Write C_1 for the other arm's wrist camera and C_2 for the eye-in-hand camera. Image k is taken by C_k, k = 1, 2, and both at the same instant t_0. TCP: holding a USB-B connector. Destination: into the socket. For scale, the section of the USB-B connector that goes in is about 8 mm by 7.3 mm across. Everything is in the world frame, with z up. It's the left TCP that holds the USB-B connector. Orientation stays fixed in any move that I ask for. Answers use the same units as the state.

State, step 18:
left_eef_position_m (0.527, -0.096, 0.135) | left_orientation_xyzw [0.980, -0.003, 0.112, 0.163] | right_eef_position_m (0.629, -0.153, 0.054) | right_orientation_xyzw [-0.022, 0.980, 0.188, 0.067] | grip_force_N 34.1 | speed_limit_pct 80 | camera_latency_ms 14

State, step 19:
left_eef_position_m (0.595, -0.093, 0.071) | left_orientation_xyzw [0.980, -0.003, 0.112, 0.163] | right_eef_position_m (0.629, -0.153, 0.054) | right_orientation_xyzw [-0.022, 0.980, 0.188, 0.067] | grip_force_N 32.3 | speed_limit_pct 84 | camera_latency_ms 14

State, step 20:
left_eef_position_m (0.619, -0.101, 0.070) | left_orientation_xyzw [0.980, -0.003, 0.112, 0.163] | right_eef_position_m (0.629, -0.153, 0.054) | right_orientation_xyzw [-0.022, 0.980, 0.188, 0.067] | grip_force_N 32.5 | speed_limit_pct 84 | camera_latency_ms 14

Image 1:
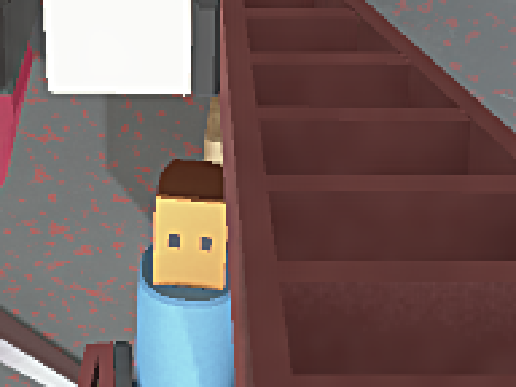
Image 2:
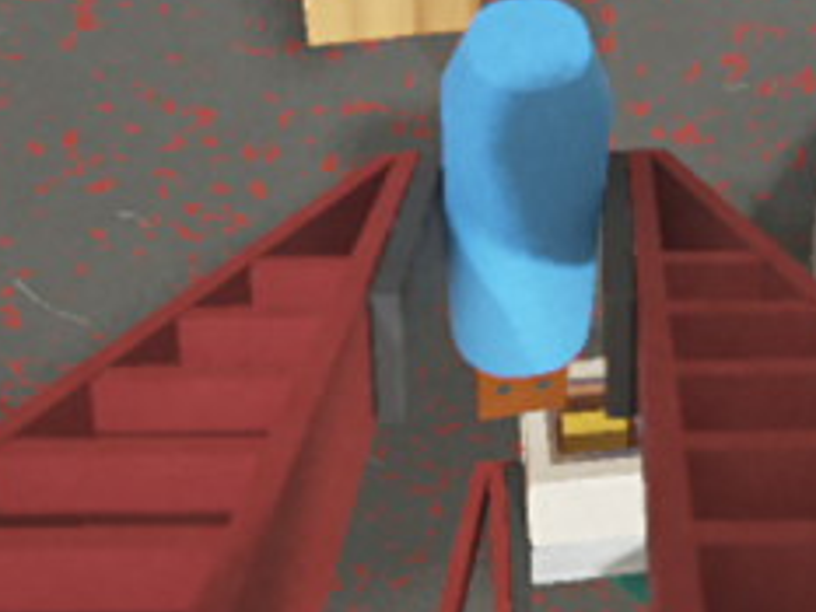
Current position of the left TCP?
(0.619, -0.101, 0.070)

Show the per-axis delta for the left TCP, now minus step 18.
(0.092, -0.005, -0.065)
